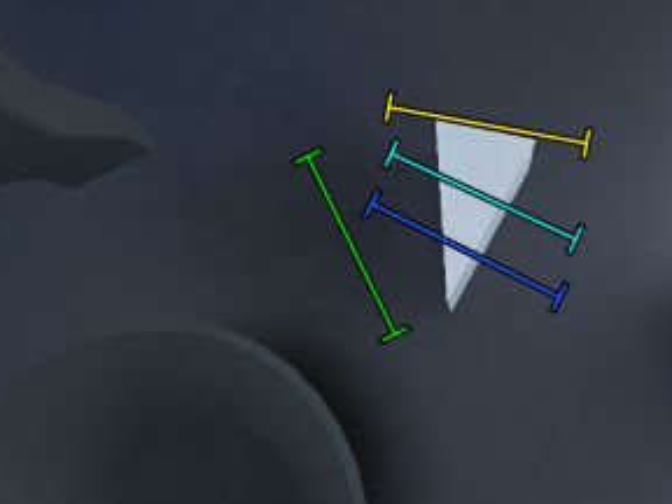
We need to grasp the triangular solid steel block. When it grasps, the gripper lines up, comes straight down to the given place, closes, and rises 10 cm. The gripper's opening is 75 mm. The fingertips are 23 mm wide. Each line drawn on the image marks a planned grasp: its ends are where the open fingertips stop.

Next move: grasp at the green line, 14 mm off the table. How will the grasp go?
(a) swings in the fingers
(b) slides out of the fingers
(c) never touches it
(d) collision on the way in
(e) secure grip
c
